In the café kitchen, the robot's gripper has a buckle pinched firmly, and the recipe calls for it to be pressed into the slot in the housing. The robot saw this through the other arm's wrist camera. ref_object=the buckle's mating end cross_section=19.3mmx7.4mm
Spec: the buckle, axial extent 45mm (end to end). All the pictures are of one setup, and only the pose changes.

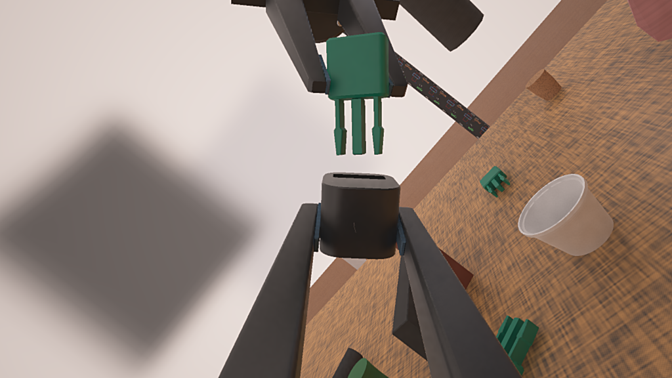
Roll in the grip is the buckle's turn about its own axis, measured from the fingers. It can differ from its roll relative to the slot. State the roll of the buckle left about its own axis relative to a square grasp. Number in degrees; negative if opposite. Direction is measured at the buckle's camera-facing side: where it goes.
31

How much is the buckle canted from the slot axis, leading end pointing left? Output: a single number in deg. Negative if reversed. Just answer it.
-4

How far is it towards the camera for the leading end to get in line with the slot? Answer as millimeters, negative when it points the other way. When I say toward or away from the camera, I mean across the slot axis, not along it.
6

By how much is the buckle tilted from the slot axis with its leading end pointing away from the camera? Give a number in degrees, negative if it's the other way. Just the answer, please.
-4
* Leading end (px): (359, 154)
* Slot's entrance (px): (359, 176)
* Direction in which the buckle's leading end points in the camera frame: [0.03, 0.99, 0.13]
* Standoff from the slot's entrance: 8 mm

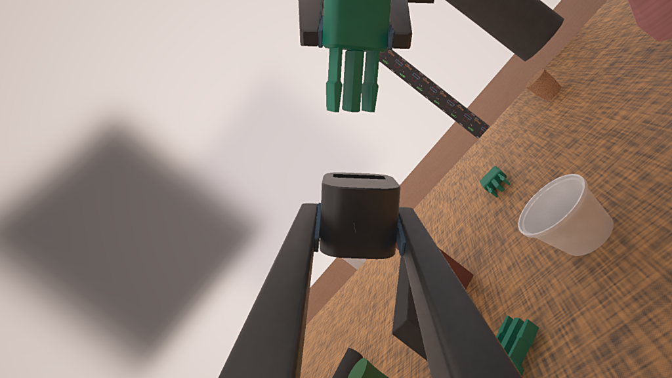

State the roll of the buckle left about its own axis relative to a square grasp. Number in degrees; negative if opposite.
-27

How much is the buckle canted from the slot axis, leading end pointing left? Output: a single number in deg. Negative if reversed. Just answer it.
1

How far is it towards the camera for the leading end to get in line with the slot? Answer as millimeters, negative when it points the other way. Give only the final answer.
2

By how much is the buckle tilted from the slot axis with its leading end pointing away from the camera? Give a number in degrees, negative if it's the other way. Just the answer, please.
5
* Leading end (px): (350, 111)
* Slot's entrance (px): (359, 176)
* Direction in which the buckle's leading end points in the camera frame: [-0.06, 0.95, 0.30]
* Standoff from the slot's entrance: 25 mm

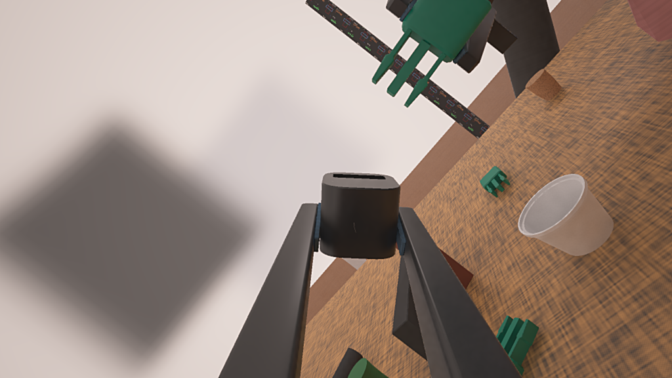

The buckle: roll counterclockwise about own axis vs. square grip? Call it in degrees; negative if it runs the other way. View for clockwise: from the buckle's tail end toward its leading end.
-7

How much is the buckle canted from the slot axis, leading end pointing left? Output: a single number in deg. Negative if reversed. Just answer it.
33

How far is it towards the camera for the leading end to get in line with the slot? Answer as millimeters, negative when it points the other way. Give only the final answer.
5

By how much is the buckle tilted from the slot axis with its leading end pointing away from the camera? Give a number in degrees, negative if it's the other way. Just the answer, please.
-5
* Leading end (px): (390, 93)
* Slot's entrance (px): (359, 176)
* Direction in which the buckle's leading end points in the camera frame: [-0.58, 0.80, 0.15]
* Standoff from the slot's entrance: 32 mm

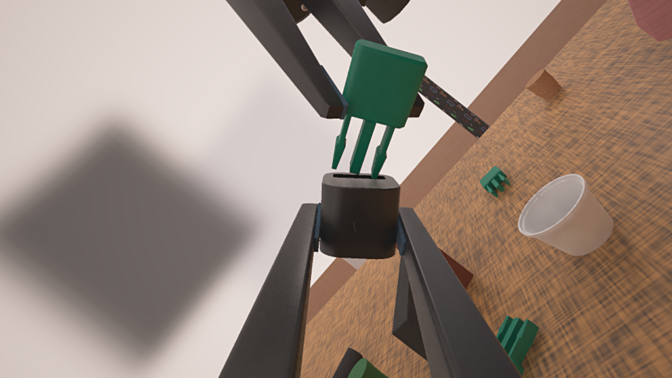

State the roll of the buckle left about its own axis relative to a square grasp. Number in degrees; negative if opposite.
28

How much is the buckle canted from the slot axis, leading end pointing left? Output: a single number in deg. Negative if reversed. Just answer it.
13

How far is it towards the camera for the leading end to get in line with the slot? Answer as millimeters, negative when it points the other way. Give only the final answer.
-3

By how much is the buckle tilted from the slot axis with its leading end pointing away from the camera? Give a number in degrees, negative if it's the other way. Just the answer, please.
22
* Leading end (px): (354, 169)
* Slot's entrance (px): (359, 176)
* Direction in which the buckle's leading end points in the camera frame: [-0.24, 0.80, 0.55]
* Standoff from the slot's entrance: 3 mm

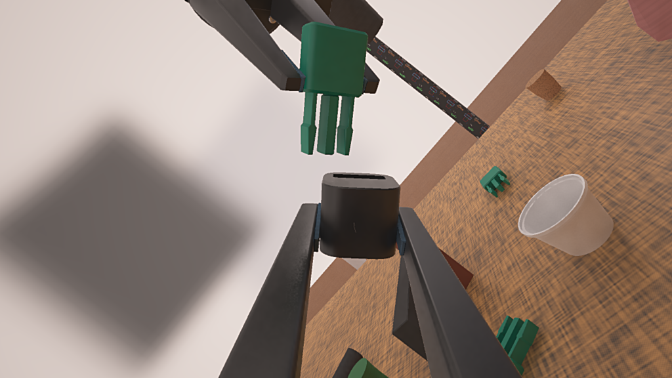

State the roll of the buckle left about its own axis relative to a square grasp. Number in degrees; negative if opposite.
0

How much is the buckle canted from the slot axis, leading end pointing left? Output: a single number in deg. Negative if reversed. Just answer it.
3

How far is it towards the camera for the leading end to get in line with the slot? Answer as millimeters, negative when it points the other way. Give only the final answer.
-1

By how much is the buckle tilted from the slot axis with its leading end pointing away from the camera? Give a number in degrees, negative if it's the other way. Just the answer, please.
1
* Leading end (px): (325, 153)
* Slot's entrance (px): (359, 176)
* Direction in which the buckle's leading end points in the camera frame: [-0.09, 0.97, 0.23]
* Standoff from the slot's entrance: 8 mm

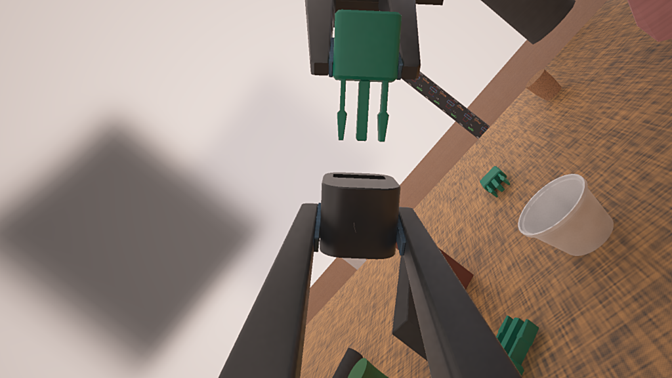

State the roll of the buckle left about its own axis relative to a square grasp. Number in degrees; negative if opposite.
0

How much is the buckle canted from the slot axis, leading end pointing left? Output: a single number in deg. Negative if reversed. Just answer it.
0

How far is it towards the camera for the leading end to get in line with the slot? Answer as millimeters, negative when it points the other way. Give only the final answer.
0

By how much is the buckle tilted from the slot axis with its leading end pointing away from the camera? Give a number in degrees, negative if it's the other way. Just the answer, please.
0
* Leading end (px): (361, 140)
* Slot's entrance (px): (359, 176)
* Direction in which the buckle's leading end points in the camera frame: [-0.04, 0.98, 0.21]
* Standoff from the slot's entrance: 14 mm

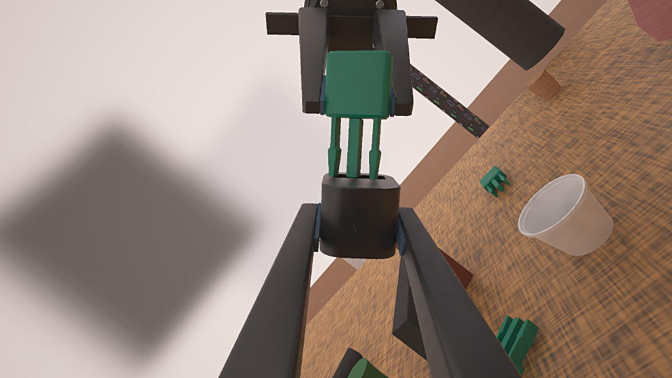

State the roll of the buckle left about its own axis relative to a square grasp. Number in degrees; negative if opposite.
16

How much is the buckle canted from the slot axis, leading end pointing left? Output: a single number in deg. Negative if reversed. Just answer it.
0

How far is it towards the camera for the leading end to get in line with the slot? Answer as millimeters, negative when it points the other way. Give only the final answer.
-5

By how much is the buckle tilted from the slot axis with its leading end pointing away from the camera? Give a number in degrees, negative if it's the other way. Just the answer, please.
-4
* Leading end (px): (353, 177)
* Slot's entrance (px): (359, 176)
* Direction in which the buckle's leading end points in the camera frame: [-0.05, 0.99, 0.14]
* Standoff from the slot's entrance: 1 mm

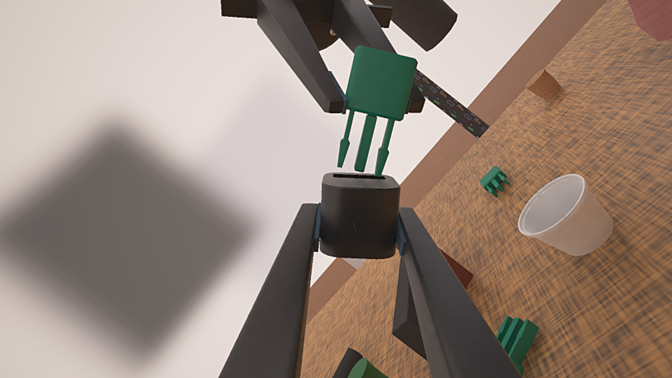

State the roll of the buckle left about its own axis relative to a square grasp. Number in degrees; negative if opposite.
19

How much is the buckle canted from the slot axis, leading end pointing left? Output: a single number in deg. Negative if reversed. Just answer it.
10

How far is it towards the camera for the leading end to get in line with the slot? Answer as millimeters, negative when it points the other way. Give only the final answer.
2

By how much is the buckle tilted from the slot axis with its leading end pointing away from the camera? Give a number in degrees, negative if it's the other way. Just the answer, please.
-1
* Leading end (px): (358, 170)
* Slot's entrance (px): (359, 176)
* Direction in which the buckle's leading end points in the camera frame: [-0.22, 0.95, 0.21]
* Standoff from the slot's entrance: 2 mm
